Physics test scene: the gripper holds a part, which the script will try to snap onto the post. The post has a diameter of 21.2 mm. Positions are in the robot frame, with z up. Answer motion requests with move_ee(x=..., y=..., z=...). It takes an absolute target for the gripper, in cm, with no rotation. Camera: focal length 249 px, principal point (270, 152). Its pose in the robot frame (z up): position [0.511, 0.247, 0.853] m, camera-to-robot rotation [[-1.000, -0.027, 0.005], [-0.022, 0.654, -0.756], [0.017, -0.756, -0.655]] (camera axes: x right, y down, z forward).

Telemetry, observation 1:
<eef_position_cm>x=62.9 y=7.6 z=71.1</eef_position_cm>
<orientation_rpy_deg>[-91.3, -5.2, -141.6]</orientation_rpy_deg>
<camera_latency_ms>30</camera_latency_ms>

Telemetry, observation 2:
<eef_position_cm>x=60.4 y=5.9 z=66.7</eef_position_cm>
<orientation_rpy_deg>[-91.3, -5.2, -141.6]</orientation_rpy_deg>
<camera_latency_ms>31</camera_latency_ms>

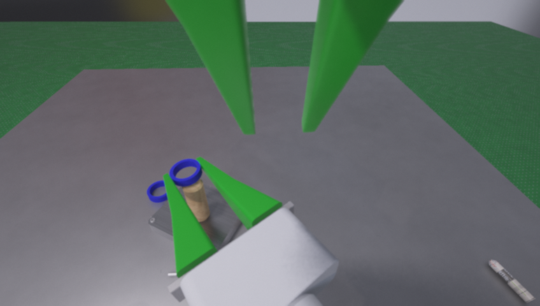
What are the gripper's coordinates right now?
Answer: x=60.4 y=5.9 z=66.7
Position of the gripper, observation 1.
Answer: x=62.9 y=7.6 z=71.1
